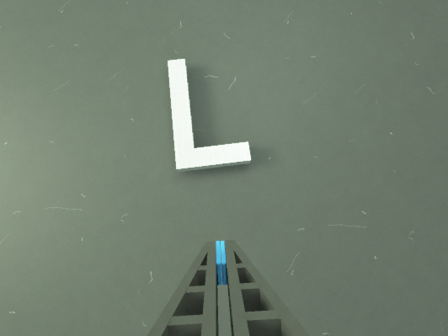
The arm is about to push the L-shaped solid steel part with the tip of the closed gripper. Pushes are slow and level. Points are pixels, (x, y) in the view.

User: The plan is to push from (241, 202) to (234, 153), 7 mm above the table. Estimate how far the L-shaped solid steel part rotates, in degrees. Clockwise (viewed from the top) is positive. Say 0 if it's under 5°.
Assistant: -7
